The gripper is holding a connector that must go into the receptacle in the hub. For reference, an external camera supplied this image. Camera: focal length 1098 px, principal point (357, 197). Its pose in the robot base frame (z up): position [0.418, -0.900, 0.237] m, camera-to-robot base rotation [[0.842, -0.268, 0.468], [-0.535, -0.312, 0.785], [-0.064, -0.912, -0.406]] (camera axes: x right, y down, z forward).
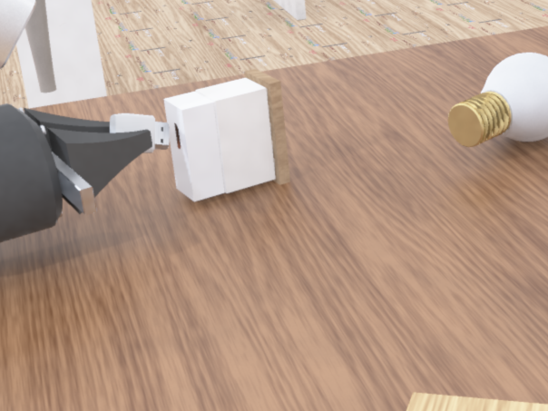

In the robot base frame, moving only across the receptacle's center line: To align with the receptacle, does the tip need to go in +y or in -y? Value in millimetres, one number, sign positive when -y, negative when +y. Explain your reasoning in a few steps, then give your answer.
Move down in the image ≈ 1.6 mm, along [0.00, -0.36, -0.93]
Move away from the camera ≈ 0.5 mm, along [0.00, 0.93, -0.36]
y: 1.6 × -0.36 + 0.5 × 0.93 = -0.1 mm
Answer: +0.1
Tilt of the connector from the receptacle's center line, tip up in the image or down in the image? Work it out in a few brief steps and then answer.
Tip at (167, 136)
30 mm back along its center line: (113, 131)
If it were straight, that would be at (113, 150)
The difference has a component of 18.1 px up in the image
At about 1.97 px/mm, that's 18.1 / 1.97 = 9.2 mm
Its rear end leans asin(9.2 / 30) = 18° that way, so its tip points down in the image
Answer: down
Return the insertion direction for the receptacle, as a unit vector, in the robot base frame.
[1.00, 0.00, 0.00]
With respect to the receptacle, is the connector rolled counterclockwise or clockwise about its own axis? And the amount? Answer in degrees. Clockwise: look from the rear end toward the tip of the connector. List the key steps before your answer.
Across its tip, its midline runs from (167, 149) to (167, 122)
Matched to the receptacle, that would run from (165, 148) to (169, 123)
So it's rolled about 21° counterclockwise
Answer: 21° counterclockwise
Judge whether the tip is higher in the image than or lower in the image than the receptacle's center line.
higher
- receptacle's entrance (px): (177, 136)
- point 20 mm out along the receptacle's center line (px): (142, 145)
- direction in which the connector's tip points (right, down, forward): [0.81, 0.05, 0.58]
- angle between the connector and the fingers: 20°
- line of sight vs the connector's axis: 64°
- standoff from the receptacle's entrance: 5.6 mm
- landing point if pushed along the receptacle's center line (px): (177, 133)
